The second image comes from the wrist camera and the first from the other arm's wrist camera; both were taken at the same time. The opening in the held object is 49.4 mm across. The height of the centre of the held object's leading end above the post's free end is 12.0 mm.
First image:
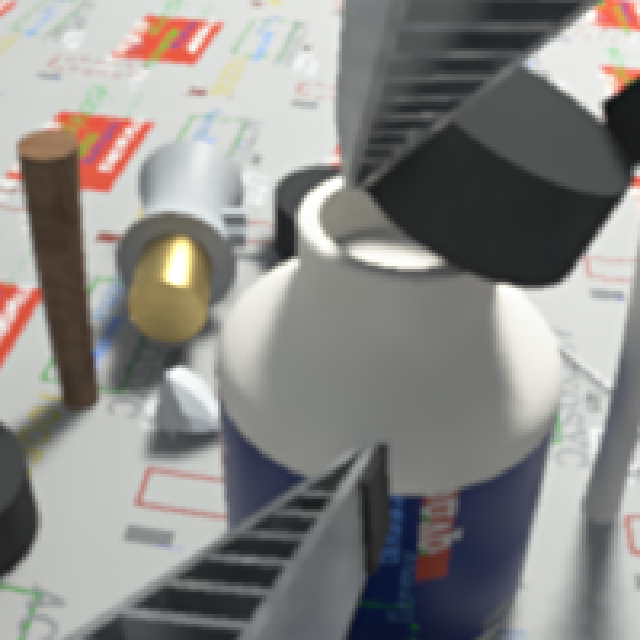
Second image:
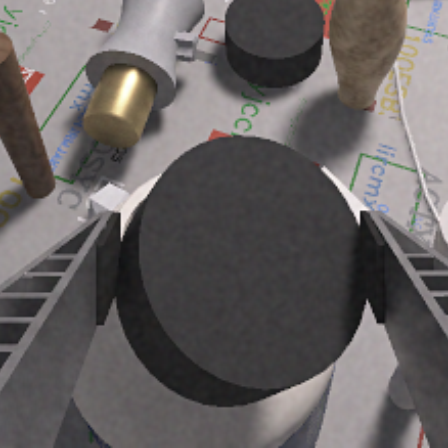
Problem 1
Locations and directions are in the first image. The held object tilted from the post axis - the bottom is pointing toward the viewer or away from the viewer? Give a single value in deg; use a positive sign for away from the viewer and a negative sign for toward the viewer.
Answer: -1
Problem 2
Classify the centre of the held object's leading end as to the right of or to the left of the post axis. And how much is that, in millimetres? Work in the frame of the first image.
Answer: right, 14.1 mm
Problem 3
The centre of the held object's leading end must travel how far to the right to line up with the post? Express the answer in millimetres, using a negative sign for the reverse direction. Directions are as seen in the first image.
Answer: -14.1
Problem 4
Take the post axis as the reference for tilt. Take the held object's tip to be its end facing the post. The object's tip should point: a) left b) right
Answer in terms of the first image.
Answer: b
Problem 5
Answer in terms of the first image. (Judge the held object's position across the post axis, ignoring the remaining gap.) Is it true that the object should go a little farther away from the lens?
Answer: Yes
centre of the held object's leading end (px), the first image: (467, 204)
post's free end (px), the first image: (401, 218)
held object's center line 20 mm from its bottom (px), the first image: (513, 130)
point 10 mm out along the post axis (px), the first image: (405, 180)
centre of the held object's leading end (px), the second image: (222, 280)
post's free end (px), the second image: (191, 243)
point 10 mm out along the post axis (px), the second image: (189, 225)
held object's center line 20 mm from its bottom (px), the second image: (250, 256)
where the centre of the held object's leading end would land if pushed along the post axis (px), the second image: (223, 300)
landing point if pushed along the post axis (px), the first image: (461, 251)
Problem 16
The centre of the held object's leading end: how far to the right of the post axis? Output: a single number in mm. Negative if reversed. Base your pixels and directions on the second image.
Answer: 6.8
